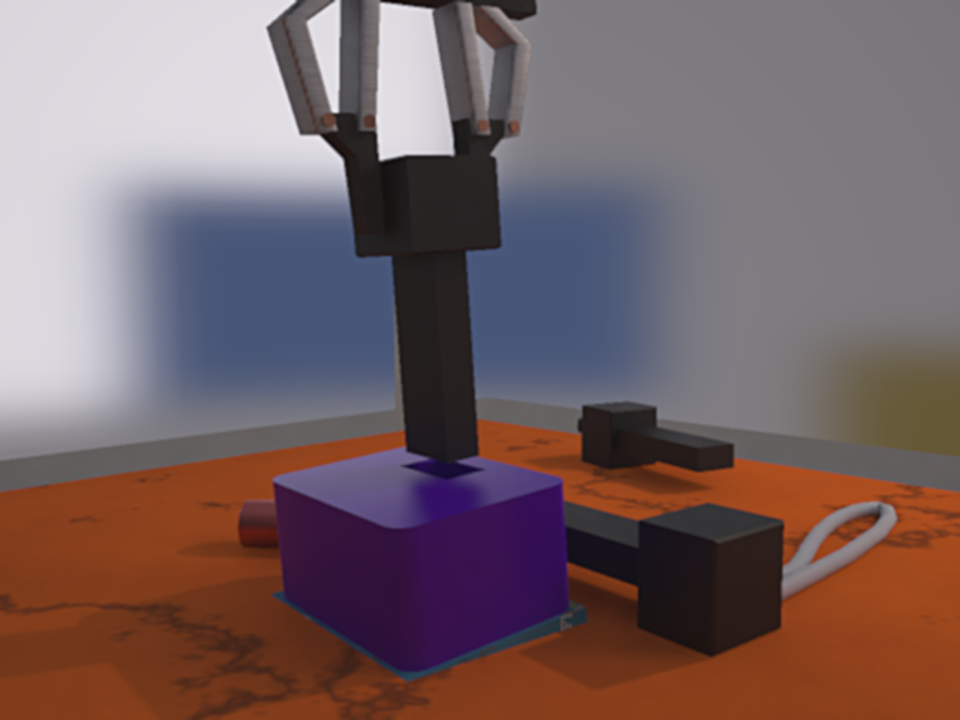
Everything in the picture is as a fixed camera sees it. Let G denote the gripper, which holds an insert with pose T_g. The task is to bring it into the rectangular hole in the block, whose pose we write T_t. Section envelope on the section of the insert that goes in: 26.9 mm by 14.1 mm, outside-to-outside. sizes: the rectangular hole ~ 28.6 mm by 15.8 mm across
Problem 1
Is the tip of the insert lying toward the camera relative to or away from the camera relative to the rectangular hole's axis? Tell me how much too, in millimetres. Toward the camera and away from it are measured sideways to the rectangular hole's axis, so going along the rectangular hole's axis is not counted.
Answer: Unclear from this view: somewhere between 7.0 mm toward and 3.0 mm away. A closer look or another angle would help.
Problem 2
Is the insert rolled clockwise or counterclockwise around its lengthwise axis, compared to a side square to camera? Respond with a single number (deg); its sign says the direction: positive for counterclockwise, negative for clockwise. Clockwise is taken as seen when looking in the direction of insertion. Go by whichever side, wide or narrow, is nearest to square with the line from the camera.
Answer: 34.7
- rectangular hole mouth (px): (442, 467)
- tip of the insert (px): (442, 454)
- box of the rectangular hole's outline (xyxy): [403, 457, 482, 478]
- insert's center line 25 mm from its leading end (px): (437, 387)
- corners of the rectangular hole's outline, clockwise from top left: (403, 465), (437, 457), (482, 469), (447, 478)
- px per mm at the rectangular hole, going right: 2.7
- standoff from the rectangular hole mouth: 5.4 mm
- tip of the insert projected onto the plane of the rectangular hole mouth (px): (443, 468)
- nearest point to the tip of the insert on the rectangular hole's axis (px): (441, 453)
